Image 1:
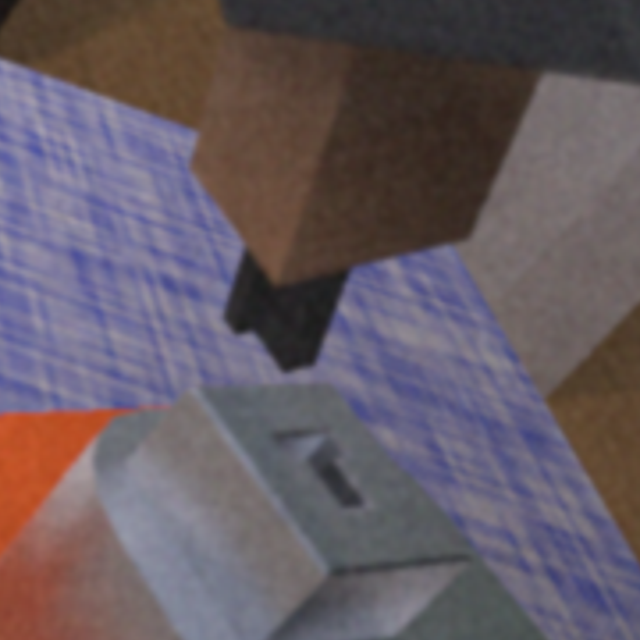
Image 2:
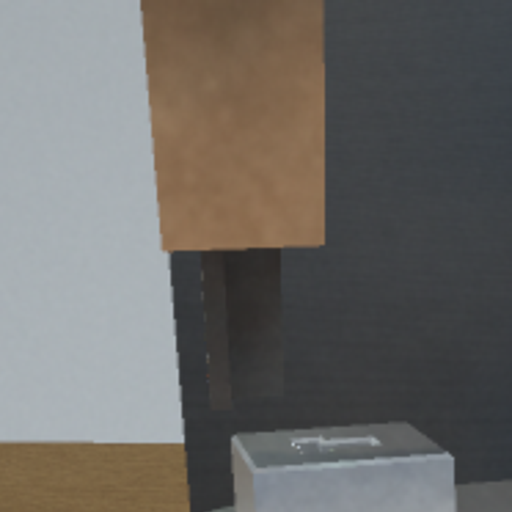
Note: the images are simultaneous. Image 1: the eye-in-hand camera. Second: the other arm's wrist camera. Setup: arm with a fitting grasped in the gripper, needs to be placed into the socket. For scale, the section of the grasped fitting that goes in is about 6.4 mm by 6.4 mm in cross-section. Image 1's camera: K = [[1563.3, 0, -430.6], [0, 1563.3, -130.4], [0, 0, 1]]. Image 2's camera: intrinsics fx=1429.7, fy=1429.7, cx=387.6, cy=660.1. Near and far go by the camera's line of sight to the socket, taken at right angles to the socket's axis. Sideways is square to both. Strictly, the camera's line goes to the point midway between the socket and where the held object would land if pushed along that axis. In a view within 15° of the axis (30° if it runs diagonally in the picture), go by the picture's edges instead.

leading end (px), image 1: (276, 341)
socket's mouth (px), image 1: (330, 469)
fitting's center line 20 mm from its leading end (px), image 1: (333, 179)
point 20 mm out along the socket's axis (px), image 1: (480, 307)
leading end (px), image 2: (246, 389)
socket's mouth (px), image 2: (336, 443)
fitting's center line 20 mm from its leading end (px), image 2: (235, 166)
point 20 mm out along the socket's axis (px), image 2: (325, 214)
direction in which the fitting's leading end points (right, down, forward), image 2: [-0.03, 0.73, 0.68]
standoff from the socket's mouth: 6.0 mm
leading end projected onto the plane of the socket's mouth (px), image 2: (250, 457)
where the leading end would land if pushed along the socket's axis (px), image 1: (237, 387)
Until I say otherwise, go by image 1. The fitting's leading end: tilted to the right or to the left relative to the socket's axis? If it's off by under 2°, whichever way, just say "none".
right
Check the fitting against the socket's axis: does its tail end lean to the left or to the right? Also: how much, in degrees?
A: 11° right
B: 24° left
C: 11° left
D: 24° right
C
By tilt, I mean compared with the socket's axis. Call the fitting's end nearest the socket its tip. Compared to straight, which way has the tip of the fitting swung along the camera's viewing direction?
Away from the camera
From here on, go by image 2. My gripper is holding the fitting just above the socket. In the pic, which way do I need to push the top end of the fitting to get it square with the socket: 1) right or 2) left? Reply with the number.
2
